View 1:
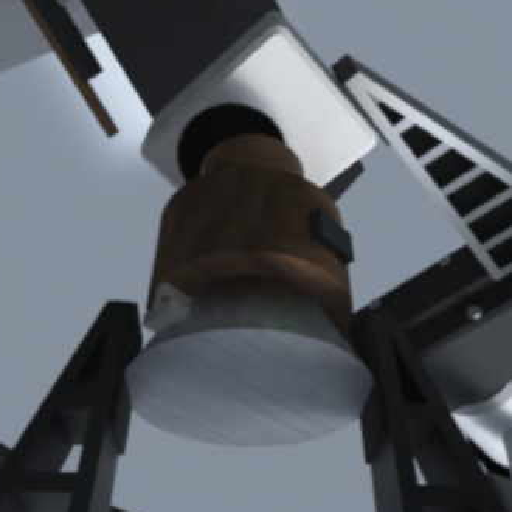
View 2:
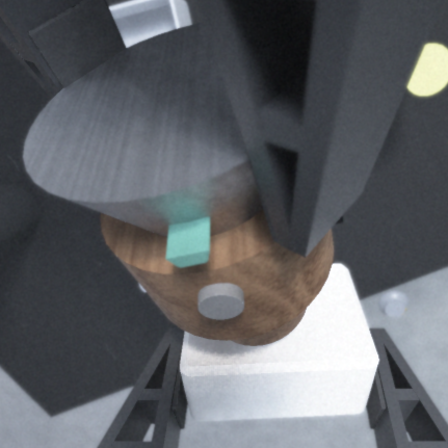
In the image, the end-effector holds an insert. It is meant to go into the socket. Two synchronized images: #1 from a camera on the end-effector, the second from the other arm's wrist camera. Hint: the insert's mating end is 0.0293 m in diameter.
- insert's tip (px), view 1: [252, 172]
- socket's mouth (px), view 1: [232, 156]
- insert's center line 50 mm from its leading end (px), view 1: [249, 323]
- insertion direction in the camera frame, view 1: [0.01, -0.46, 0.89]
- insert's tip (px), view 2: [260, 303]
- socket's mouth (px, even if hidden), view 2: [251, 302]
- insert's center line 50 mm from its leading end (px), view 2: [205, 173]
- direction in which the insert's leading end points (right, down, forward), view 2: [0.21, 0.59, 0.78]
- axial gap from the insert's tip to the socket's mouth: 5 mm
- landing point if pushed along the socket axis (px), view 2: [260, 315]
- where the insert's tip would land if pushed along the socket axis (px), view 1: [252, 165]

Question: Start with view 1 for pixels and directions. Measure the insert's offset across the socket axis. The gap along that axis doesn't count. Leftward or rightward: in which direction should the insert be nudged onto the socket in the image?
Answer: Leftward

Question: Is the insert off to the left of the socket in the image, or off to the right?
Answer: It's off to the right.

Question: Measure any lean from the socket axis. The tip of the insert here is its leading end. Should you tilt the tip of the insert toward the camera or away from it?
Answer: away

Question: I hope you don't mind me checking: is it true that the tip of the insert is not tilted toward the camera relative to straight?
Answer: No

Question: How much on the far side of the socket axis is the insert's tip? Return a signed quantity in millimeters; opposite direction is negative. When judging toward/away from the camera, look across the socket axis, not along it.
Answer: 3

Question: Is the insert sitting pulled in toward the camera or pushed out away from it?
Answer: Pushed out away from the camera, 3 mm.

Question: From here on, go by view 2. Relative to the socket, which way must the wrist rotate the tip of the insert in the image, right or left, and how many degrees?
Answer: Left, 12 degrees

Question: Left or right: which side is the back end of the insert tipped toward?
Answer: Left

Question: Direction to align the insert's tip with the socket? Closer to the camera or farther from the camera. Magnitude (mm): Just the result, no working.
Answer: farther, 6 mm

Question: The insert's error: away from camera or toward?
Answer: Toward the camera.
